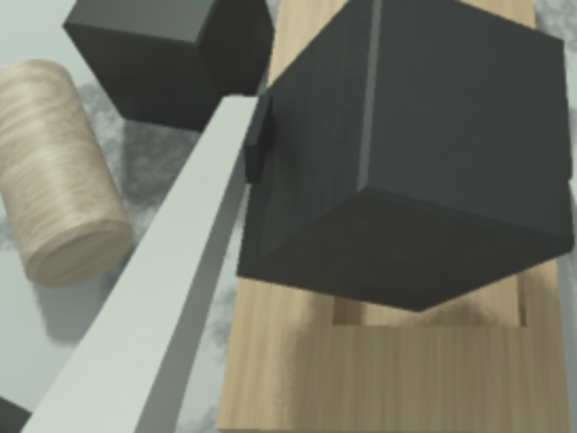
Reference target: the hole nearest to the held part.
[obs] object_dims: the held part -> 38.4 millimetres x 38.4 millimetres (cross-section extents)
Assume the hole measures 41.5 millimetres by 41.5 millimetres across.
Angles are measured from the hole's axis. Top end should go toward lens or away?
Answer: away

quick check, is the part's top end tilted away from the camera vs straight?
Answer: no

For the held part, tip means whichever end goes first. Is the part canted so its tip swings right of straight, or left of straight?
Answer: Left

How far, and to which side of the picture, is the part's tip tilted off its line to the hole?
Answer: 31° to the left

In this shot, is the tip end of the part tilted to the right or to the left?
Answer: It's tilted to the left.

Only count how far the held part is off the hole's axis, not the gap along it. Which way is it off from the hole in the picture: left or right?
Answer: Left
